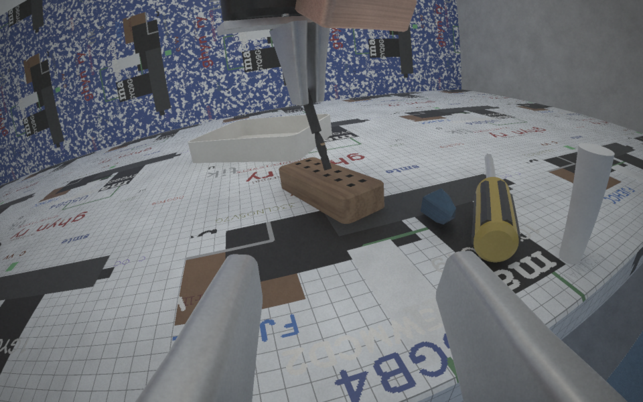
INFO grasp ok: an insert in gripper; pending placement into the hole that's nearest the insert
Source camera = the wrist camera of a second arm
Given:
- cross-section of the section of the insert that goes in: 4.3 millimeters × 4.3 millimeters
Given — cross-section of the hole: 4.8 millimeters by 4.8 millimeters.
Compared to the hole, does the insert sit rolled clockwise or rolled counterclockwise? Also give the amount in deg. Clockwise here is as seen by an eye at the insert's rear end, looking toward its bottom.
Can't tell exactly from this view: probably between 23.0° clockwise and 56.0° counterclockwise. I'd look again from closer, or from another side.
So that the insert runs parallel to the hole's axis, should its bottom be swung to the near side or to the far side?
Far side
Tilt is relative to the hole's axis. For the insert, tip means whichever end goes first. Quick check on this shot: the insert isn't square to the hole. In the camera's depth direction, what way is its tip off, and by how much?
Toward the camera, 18.3°
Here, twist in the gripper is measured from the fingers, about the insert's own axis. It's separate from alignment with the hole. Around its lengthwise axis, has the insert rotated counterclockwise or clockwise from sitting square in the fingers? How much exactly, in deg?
Hard to tell from this view: somewhere between 39.0° clockwise and 40.0° counterclockwise. I'd look again from closer, or from another side.
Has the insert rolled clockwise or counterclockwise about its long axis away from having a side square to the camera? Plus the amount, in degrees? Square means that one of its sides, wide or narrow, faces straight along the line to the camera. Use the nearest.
Can't tell exactly from this view: somewhere between 16.0° clockwise and 63.0° counterclockwise. I'd look again from closer, or from another side.
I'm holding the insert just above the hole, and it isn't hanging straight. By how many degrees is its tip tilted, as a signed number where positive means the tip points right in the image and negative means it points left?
10.6°
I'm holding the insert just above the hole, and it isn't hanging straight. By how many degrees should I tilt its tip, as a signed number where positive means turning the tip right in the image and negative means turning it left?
-10.6°
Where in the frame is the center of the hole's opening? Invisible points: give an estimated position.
(326,175)
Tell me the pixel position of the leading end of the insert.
(328,169)
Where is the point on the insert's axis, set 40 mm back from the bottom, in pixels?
(312,118)
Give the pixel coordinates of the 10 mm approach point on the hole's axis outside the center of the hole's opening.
(325,162)
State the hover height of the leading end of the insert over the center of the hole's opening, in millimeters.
5 mm
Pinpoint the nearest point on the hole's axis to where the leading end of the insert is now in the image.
(326,168)
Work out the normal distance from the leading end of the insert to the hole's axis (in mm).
3 mm
